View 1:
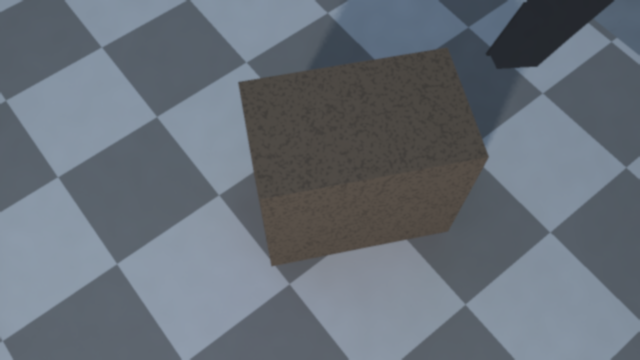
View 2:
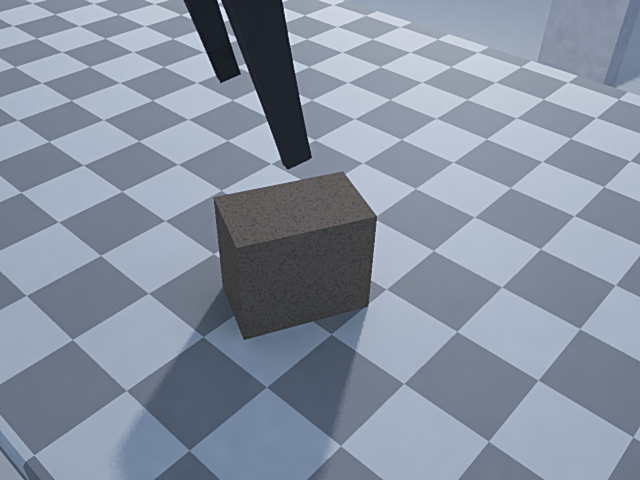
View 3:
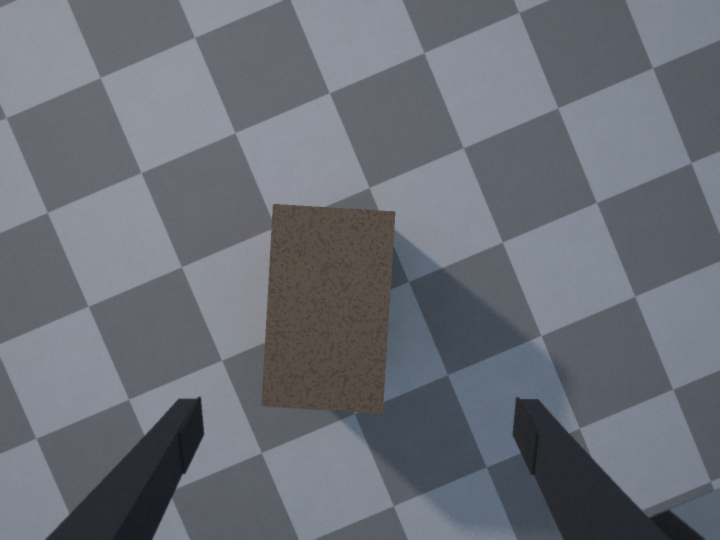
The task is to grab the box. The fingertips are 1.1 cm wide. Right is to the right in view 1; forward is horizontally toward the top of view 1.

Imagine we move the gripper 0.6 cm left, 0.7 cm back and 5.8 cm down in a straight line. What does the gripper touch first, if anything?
Nothing
